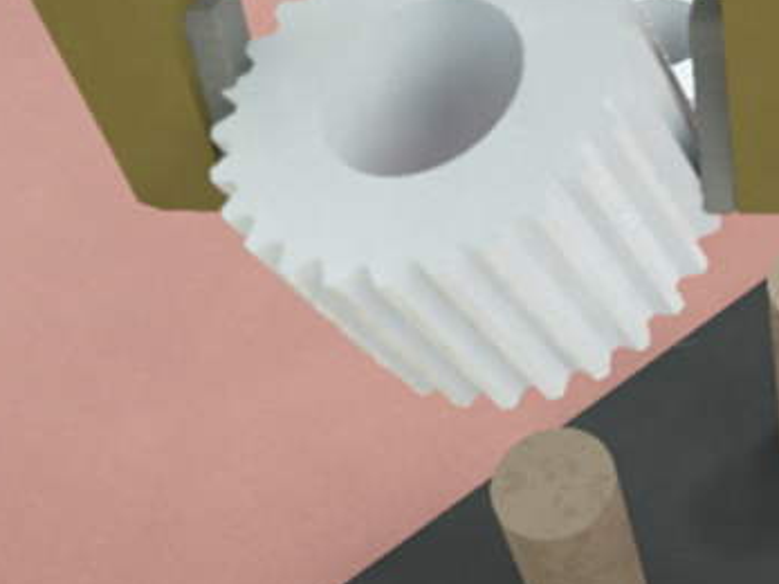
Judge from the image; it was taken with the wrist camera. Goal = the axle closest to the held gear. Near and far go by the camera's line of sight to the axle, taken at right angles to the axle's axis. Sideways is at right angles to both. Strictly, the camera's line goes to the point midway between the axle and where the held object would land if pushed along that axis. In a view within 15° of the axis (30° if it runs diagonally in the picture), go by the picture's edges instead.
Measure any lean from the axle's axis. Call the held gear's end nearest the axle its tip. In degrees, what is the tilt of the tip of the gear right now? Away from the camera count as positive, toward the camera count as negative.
+2.5°
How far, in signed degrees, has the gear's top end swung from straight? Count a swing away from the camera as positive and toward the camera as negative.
-2.5°
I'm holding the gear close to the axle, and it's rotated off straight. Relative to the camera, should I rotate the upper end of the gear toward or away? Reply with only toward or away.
away
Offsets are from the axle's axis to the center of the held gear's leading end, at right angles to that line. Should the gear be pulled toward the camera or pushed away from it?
pushed
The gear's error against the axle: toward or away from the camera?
Toward
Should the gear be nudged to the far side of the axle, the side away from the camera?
Yes
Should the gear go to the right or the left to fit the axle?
It should go to the left.
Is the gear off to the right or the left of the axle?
It's off to the right.
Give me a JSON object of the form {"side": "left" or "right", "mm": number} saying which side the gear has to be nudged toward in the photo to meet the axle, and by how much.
{"side": "left", "mm": 4.7}
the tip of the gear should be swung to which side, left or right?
left
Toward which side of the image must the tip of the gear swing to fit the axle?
Left
